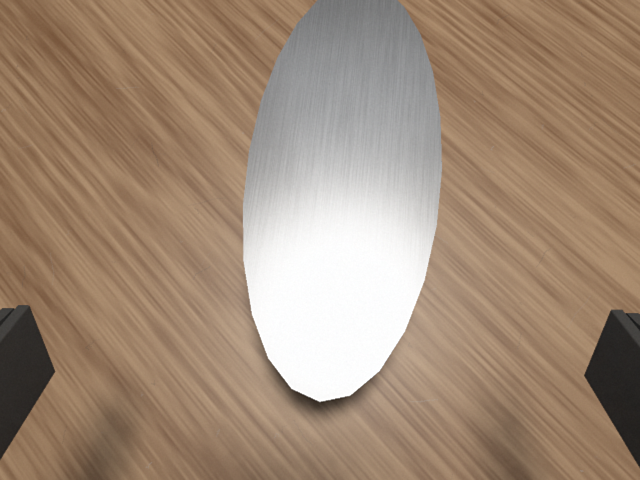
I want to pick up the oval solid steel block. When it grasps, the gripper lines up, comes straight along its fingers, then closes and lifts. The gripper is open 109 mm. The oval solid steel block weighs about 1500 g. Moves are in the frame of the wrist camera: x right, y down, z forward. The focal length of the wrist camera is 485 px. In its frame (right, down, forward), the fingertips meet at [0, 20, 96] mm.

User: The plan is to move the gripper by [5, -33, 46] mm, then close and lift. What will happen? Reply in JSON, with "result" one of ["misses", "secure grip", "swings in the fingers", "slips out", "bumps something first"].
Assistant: {"result": "misses"}
